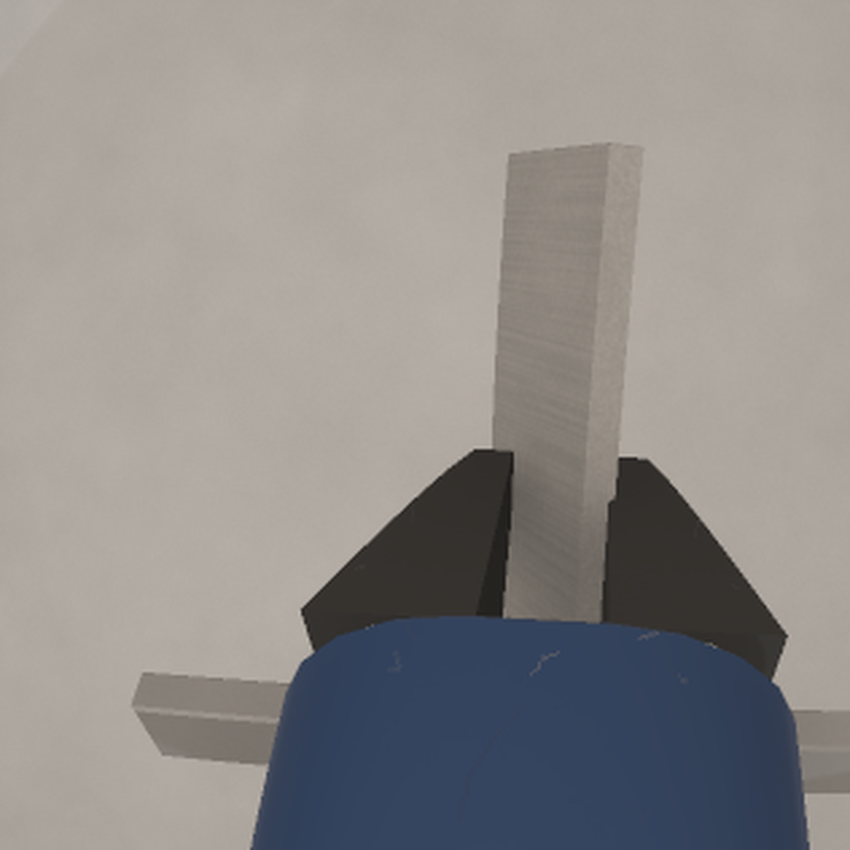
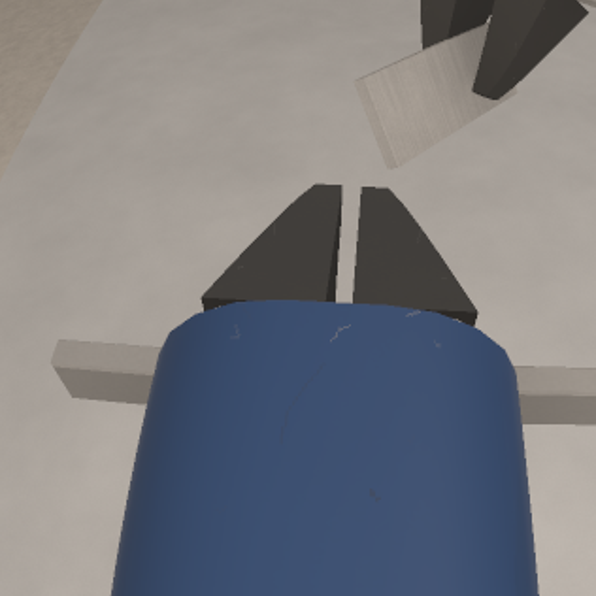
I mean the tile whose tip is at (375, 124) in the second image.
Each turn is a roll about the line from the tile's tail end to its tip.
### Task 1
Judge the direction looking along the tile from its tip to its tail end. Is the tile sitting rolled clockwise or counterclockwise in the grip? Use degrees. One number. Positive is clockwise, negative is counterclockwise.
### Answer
-31
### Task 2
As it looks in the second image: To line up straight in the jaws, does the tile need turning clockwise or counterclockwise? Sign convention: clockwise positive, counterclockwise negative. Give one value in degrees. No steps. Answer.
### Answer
31
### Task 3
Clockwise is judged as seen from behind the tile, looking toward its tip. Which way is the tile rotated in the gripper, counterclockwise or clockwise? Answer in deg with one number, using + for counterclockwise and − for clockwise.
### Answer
-31
